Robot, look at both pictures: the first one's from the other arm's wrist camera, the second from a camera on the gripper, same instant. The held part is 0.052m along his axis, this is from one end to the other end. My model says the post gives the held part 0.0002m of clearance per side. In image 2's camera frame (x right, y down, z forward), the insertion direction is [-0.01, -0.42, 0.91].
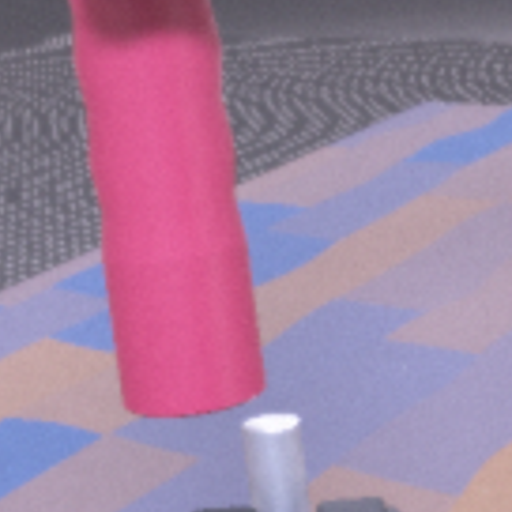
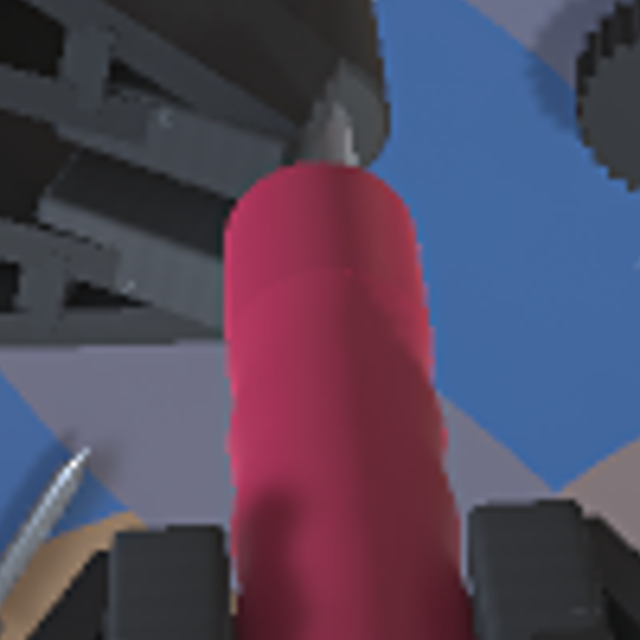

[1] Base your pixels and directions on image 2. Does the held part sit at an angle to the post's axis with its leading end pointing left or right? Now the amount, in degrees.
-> 0°

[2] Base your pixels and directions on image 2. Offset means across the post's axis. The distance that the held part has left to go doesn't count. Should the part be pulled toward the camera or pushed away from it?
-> pushed
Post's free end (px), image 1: [269, 424]
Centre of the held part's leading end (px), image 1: [194, 396]
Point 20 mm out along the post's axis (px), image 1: [240, 206]
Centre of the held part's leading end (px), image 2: [319, 243]
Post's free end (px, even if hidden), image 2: [331, 293]
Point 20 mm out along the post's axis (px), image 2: [348, 470]
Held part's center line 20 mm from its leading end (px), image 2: [335, 421]
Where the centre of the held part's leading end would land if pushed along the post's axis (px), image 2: [317, 212]
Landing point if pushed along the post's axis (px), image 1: [200, 440]

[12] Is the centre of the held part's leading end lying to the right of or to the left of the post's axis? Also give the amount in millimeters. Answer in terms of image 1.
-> 6.3 mm left

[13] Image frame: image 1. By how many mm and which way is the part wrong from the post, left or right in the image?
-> 6.3 mm left
